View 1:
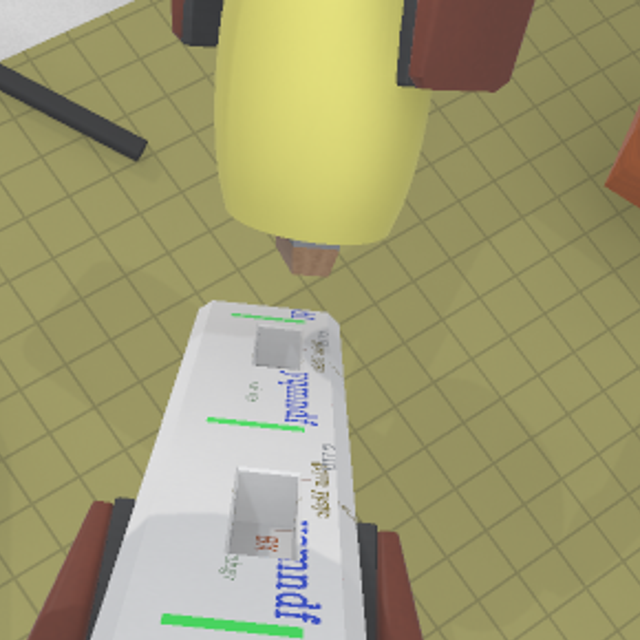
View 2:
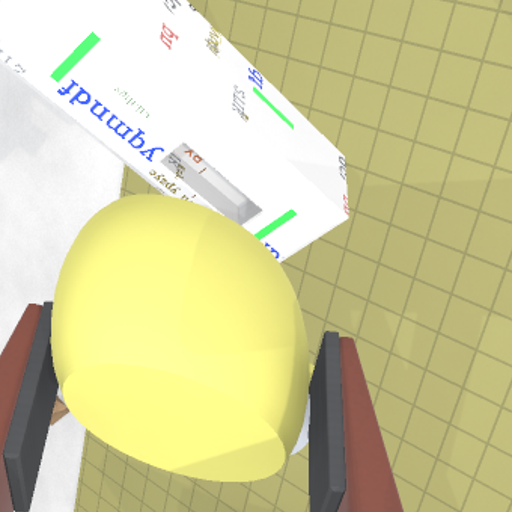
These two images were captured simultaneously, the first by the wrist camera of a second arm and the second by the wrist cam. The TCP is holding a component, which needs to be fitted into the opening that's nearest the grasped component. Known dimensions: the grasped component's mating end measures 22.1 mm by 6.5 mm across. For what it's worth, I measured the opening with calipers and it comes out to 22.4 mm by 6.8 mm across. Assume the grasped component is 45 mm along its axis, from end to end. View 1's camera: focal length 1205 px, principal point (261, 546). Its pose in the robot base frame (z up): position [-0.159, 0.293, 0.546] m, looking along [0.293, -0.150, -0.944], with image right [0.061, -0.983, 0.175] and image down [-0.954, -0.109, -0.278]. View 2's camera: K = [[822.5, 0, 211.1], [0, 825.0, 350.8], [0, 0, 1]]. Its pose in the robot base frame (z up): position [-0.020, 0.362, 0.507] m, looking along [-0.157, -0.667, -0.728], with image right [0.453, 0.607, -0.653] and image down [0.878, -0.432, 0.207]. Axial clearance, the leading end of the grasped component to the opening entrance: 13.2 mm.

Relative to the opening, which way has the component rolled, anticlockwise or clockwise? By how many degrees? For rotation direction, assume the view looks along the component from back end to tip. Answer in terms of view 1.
Anticlockwise, 8.7°
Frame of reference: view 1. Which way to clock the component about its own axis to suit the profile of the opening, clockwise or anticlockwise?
Clockwise
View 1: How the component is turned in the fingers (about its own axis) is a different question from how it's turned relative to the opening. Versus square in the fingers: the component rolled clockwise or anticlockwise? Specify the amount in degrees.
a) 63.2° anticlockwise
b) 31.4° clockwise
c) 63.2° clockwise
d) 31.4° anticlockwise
b
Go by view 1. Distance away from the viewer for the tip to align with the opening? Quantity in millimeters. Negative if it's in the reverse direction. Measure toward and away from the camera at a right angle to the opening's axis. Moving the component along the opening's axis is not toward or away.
0.3
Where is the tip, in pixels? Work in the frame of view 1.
(301, 261)
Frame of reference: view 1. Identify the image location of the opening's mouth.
(279, 345)
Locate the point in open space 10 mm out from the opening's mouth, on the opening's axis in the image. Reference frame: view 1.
(286, 281)
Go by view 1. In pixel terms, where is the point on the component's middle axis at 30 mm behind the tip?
(325, 44)
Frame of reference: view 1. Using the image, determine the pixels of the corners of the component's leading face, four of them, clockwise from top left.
(276, 247), (309, 249), (328, 277), (292, 274)
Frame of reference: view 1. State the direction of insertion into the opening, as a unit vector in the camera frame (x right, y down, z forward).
[-0.10, 0.90, 0.43]
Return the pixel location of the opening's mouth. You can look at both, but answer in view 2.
(212, 188)
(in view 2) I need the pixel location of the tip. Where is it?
(199, 236)
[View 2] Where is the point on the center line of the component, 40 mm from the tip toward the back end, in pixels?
(180, 403)
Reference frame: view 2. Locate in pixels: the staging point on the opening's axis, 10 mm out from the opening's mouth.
(208, 220)
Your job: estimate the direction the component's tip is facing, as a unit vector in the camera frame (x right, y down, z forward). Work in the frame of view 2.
[0.06, -0.76, 0.65]
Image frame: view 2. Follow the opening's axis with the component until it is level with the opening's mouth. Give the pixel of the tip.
(204, 192)
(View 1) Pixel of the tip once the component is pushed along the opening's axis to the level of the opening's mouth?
(291, 347)
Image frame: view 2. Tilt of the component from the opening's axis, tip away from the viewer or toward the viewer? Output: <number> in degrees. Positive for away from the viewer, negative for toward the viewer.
0.1
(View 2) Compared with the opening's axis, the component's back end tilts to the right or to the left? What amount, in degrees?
0.0°
